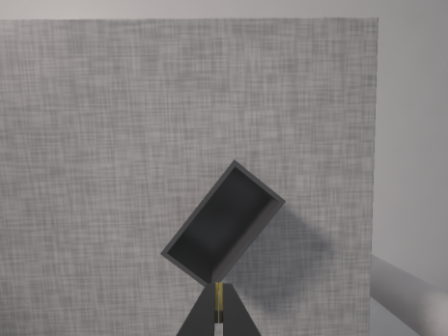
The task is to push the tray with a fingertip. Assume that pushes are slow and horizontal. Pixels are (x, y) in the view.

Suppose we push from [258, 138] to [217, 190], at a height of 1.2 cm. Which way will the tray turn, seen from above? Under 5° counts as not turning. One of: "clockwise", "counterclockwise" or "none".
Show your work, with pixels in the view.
In the view, it goes mostly down.
The center of mass is at [222, 221].
The push's line passes left of the center of mass.
Pushing down, left of the center of mass, turns it counterclockwise.
Answer: counterclockwise
